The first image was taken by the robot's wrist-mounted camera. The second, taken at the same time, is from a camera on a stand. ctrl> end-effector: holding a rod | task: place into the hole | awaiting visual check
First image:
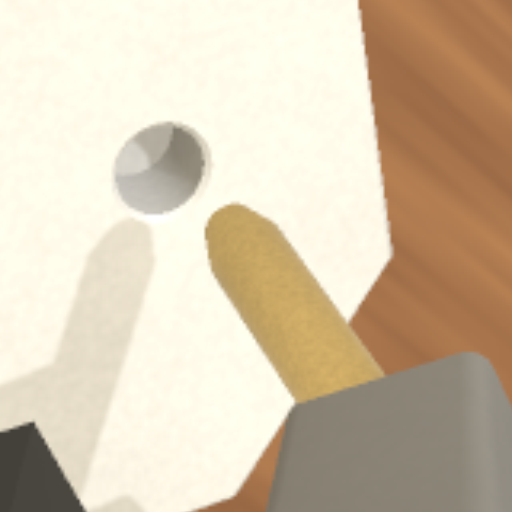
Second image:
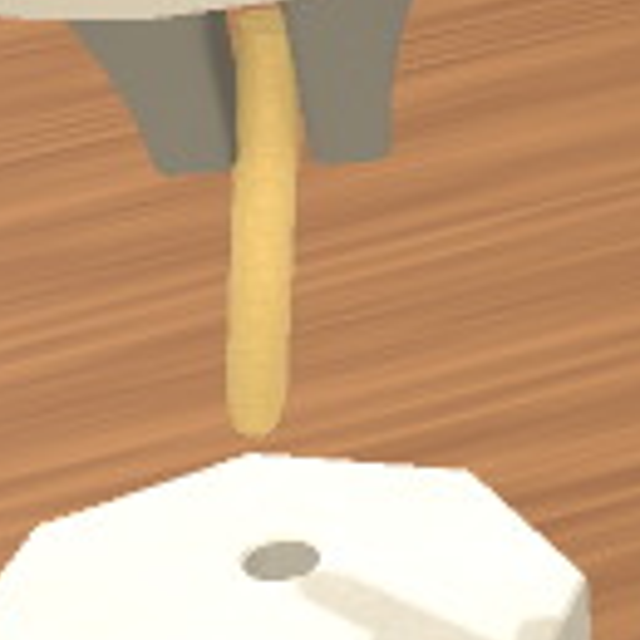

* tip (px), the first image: (229, 227)
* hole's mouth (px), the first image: (162, 172)
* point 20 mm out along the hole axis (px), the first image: (262, 299)
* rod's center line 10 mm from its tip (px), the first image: (290, 315)
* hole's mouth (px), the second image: (281, 557)
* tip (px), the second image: (254, 425)
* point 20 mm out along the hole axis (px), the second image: (255, 351)
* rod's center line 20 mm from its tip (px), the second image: (263, 214)
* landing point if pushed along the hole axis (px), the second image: (271, 551)
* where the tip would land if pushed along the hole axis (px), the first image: (169, 154)
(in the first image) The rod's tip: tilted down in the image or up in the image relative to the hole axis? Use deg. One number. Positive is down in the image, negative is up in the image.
-8
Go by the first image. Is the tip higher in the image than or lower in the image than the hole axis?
higher
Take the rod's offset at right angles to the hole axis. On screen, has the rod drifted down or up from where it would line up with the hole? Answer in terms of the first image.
Up
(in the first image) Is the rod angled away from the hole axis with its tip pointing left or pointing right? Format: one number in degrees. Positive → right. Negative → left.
-2
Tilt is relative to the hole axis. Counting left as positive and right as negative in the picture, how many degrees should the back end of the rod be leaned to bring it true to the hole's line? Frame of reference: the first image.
2°
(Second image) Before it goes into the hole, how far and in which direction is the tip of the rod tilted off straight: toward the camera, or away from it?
3° away from the camera
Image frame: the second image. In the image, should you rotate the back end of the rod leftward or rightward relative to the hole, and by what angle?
Leftward, 8°
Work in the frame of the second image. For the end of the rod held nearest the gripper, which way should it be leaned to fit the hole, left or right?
left
